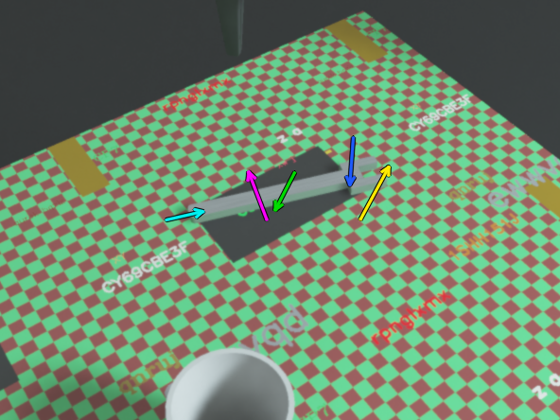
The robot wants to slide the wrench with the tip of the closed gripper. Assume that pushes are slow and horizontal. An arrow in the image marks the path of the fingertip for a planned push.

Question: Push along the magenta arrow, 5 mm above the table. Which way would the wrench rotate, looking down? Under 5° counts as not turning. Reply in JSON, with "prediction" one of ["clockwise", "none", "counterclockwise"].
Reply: {"prediction": "clockwise"}
